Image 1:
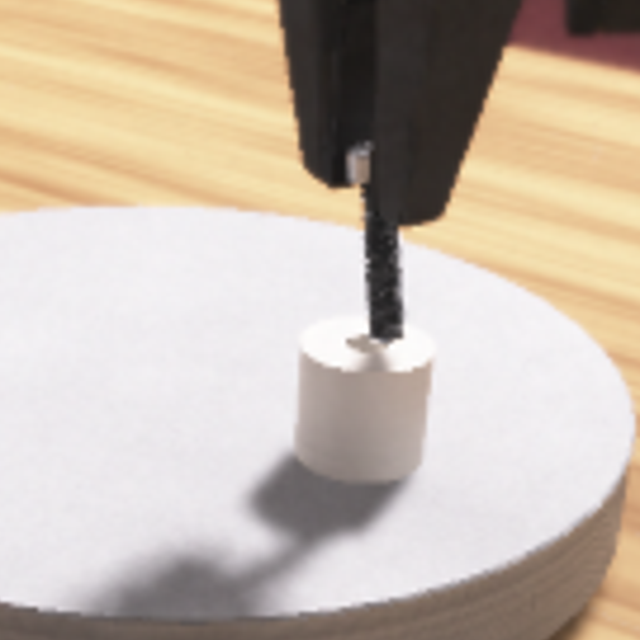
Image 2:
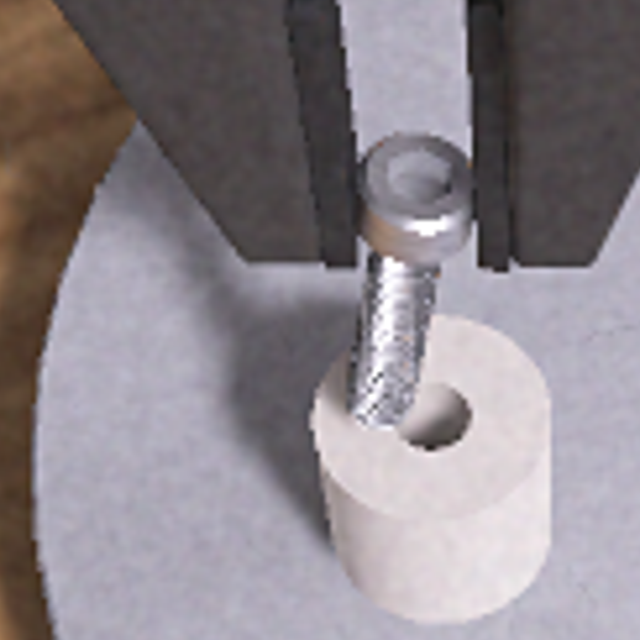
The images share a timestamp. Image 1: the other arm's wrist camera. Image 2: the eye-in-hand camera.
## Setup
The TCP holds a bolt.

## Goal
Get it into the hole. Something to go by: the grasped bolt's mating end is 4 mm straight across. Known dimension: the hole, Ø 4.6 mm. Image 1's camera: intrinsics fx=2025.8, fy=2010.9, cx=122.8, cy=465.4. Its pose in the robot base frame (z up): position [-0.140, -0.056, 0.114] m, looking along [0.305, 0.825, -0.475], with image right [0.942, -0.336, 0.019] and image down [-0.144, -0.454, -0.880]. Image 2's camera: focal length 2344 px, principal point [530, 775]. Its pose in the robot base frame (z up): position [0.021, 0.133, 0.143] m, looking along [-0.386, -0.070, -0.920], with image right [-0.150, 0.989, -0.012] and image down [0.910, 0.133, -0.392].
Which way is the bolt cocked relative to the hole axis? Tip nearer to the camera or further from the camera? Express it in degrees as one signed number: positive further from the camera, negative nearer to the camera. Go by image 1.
-6.8

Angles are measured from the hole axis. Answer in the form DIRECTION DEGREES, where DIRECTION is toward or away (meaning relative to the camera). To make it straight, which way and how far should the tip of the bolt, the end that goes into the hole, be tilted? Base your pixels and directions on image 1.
away 6.8

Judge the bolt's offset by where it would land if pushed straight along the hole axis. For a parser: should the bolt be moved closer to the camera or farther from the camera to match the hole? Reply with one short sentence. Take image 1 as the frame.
It should be moved farther from the camera.

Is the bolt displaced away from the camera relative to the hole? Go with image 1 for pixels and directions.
No
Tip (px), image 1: [387, 337]
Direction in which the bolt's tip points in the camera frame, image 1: [0.09, 0.93, 0.35]
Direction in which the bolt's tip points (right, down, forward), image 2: [-0.16, 0.42, 0.89]

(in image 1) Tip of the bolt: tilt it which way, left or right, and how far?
7.5° to the left

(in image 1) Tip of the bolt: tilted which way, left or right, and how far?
7.5° to the right

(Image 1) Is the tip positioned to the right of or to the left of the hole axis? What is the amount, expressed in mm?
Right, 1.9 mm
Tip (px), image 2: [378, 402]
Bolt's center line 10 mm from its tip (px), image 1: [382, 243]
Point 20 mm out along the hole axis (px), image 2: [412, 204]
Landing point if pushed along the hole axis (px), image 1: [385, 354]
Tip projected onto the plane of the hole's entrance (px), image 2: [381, 419]
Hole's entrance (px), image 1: [367, 343]
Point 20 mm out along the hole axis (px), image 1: [383, 162]
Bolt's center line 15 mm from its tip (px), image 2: [408, 239]
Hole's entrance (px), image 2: [432, 416]
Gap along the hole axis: 1.9 mm

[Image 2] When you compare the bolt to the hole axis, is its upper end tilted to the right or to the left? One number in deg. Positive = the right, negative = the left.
10.1
